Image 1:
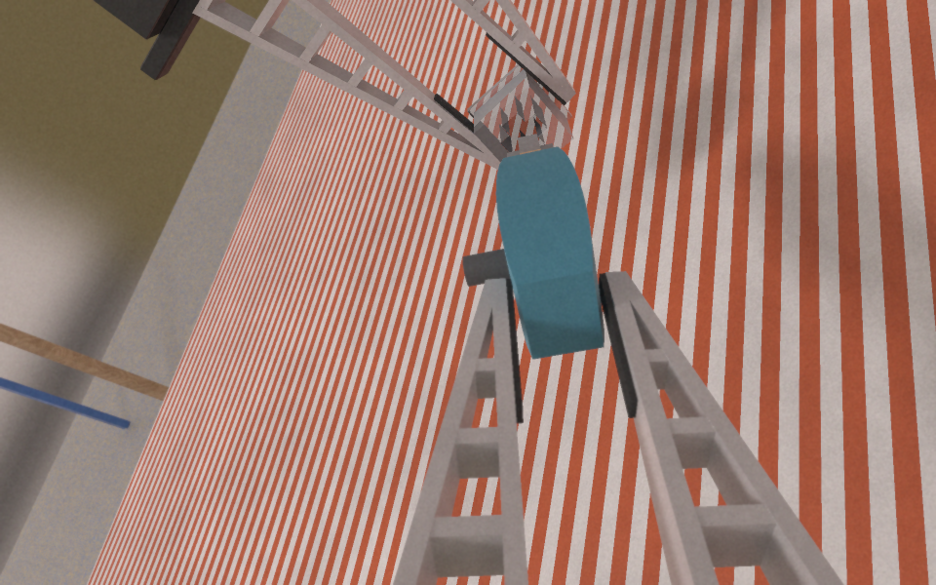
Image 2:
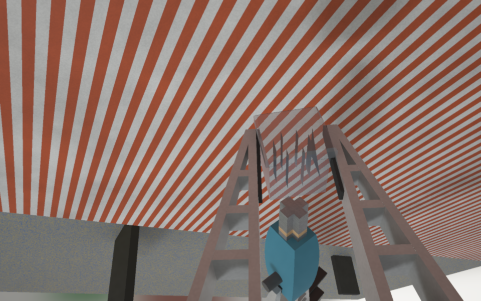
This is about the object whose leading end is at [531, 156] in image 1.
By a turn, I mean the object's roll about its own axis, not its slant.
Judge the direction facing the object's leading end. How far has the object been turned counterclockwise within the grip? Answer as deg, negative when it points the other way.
-8
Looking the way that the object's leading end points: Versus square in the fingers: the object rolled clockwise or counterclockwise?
Counterclockwise
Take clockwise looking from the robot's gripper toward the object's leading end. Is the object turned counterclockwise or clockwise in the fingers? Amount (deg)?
8° counterclockwise
